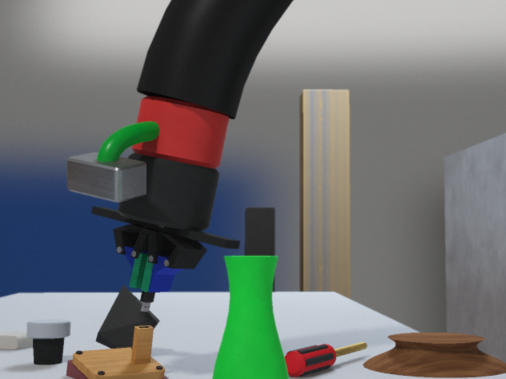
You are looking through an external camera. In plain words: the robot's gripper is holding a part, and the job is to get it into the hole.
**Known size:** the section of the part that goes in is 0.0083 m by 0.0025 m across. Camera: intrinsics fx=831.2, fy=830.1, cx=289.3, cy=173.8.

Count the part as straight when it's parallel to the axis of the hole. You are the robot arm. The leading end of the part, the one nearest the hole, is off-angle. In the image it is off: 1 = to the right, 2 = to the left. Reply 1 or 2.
2
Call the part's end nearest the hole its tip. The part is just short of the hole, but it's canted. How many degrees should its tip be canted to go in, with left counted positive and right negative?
-5°
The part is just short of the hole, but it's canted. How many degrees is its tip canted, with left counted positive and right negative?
+5°
